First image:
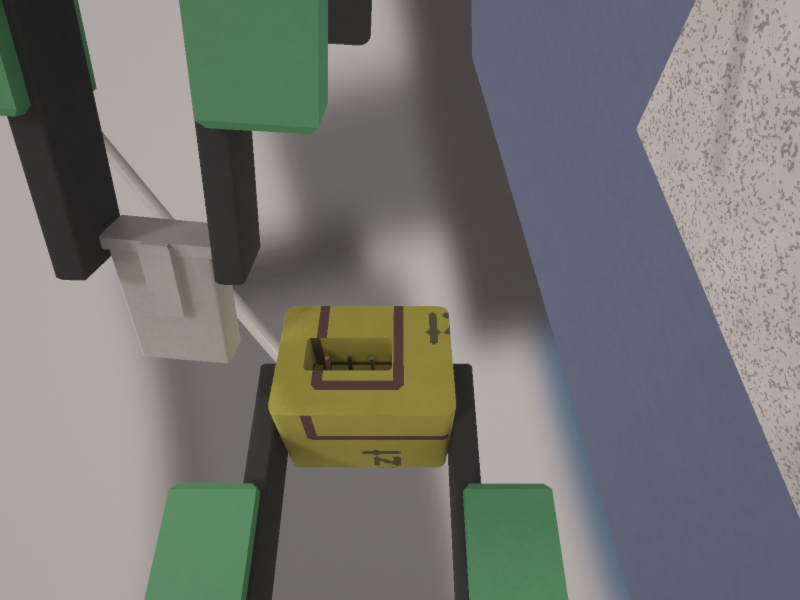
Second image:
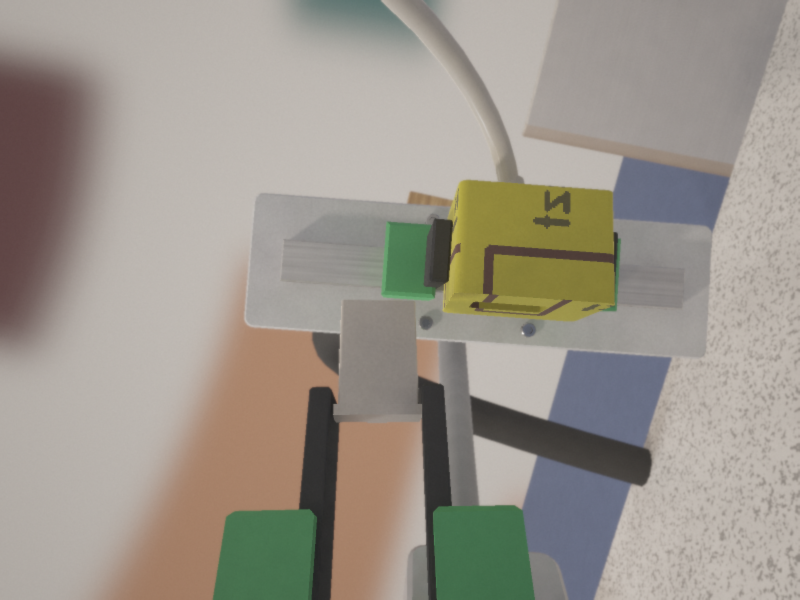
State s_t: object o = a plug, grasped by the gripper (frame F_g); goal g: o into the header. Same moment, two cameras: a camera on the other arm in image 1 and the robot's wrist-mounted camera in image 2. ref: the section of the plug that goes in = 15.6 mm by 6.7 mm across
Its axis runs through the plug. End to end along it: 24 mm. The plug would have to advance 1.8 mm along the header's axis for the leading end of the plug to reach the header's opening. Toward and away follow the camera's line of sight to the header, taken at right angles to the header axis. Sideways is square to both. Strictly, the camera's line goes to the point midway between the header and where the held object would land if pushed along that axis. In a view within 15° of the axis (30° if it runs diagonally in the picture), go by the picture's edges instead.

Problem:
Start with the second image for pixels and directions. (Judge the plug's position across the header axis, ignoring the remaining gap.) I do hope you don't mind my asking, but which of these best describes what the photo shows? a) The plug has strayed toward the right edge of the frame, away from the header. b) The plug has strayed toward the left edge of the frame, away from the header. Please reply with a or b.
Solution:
b
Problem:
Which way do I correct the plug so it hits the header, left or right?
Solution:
right
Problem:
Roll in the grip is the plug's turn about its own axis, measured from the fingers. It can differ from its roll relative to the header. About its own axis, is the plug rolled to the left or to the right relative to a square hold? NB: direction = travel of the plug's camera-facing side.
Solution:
Right
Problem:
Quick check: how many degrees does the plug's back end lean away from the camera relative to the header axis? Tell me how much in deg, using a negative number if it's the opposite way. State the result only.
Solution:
-13
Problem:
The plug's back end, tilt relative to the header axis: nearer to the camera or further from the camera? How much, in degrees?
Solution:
13° nearer
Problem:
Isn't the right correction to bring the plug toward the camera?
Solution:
No
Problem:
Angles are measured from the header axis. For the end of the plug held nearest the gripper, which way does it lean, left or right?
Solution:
right
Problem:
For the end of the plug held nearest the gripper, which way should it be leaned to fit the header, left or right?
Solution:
left
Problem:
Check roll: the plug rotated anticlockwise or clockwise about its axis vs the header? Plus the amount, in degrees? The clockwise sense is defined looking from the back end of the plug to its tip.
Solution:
3° clockwise
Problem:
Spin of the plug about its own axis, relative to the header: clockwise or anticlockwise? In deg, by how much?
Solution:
3° clockwise
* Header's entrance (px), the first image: (348, 353)
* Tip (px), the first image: (193, 348)
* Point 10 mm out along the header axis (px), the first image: (343, 321)
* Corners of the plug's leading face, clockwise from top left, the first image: (158, 332), (241, 339), (230, 364), (141, 357)
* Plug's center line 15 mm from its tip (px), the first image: (177, 280)
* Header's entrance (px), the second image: (507, 307)
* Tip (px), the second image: (378, 305)
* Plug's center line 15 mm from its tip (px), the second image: (378, 372)
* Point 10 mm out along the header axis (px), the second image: (506, 353)
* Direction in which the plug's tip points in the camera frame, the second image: [-0.02, -0.91, 0.42]
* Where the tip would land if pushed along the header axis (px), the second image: (378, 297)
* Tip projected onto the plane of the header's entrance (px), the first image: (196, 353)
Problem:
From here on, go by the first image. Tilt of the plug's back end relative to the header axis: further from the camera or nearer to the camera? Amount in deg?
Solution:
11° further
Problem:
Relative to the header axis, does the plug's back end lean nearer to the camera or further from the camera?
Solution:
Further
